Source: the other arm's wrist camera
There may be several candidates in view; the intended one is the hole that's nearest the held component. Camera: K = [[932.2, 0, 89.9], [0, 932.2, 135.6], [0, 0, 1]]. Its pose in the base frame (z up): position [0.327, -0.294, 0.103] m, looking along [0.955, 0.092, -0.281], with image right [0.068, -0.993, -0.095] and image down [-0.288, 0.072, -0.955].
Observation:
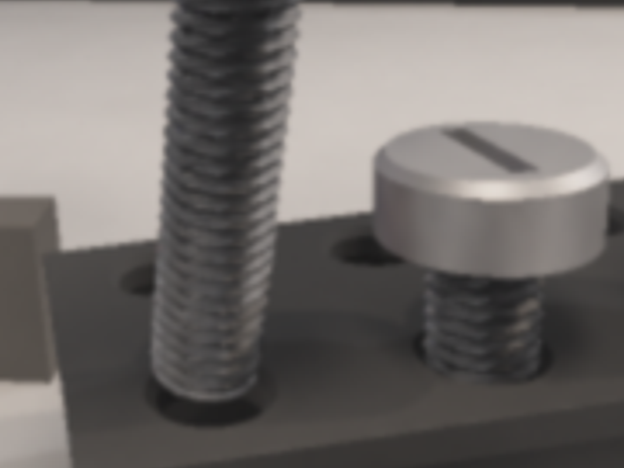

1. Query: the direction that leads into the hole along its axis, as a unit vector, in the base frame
[0.00, 0.00, -1.00]
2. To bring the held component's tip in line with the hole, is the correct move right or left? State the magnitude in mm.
0.8 mm right
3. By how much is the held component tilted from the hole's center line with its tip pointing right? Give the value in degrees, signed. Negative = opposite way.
-7
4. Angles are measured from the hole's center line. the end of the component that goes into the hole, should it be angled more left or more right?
right
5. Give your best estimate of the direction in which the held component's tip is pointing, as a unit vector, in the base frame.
[0.15, 0.12, -0.98]
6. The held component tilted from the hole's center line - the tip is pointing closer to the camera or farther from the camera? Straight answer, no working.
Farther
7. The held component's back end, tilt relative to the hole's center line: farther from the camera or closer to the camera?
Closer
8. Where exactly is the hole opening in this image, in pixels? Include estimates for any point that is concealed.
x=210, y=389
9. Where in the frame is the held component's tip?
x=204, y=367
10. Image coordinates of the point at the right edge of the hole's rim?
x=266, y=387
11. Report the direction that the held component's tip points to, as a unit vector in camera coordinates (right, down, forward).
[-0.02, 0.90, 0.43]
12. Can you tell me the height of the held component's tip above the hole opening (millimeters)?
3.9
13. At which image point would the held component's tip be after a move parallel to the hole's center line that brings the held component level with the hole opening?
x=205, y=386
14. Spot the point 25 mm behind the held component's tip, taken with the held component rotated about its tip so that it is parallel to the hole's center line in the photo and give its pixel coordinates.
x=195, y=240
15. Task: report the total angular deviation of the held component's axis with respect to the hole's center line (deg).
11
